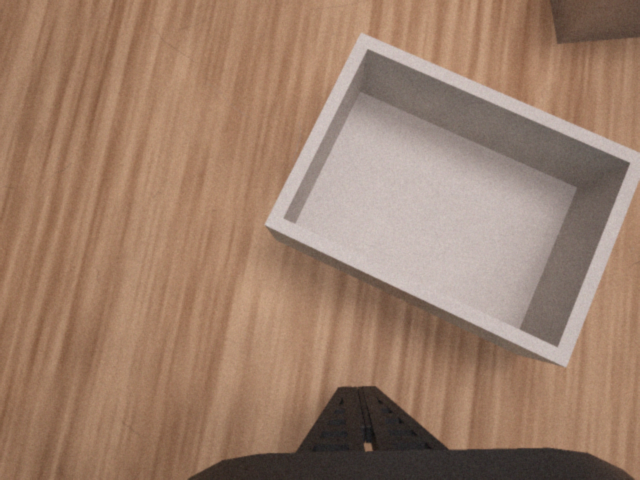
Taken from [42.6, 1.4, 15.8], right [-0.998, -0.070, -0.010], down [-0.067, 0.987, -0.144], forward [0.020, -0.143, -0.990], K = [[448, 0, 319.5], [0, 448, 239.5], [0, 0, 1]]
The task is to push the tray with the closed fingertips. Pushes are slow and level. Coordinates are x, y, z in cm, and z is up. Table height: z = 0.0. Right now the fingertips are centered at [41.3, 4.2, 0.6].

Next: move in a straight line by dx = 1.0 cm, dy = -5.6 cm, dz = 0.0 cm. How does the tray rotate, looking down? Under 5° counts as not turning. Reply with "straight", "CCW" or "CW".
CW
